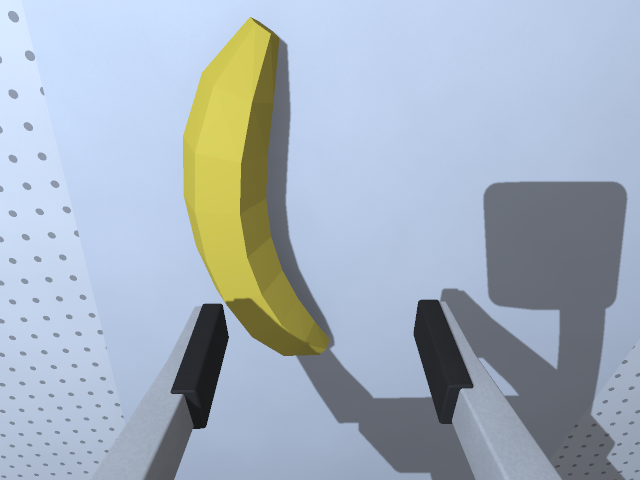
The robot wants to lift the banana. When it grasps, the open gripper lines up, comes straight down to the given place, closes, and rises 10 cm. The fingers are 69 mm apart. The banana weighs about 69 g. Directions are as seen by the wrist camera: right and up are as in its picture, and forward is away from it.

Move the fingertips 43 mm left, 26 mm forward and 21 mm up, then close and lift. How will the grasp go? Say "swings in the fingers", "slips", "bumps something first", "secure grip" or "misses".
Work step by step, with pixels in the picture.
Open fingertips: (140, 258) and (300, 255)
Their height above the table: 8 mm
Way in: clear.
The fingers overlap it by 19 mm from their tips.
Width at the pads: 31 mm
Once gripped, the pads press on it head-on.
Weight: about 69 g
Center of mass: (248, 238), 14 mm horizontally from the middle of where it's gripped
The pads can hold that.
Answer: secure grip
